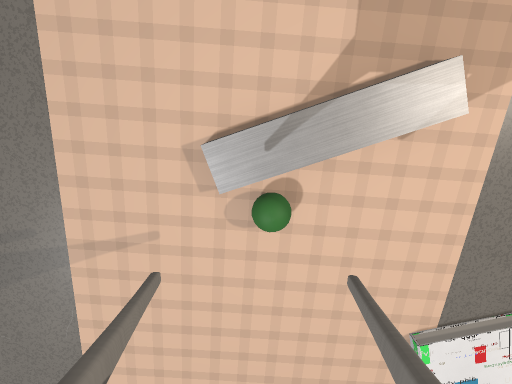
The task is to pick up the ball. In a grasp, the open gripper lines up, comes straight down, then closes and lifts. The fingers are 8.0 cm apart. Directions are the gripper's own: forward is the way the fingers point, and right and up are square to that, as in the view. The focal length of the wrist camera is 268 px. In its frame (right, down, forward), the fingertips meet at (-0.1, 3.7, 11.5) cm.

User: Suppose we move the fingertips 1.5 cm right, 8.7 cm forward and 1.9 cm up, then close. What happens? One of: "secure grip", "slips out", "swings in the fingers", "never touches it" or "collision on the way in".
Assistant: never touches it
